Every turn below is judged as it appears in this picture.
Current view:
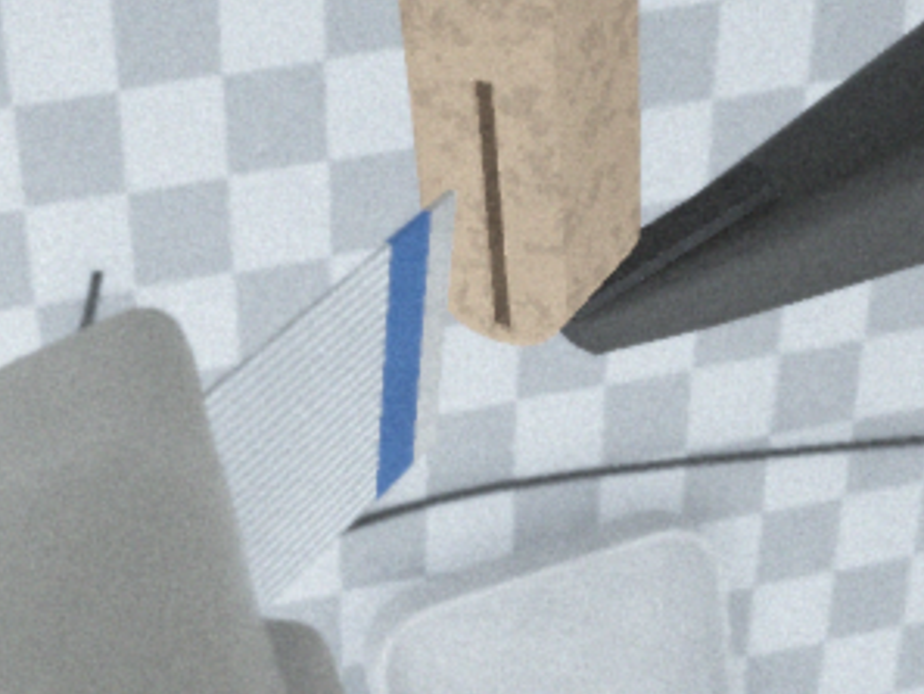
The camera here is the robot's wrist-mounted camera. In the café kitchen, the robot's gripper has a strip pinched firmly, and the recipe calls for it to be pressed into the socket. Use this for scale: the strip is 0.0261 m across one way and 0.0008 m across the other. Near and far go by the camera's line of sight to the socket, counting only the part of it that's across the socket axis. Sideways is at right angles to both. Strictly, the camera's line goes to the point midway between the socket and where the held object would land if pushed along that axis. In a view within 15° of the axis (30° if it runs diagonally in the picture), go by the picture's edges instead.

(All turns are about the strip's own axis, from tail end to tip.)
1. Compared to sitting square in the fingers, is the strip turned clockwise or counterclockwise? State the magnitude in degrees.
clockwise, 28 degrees
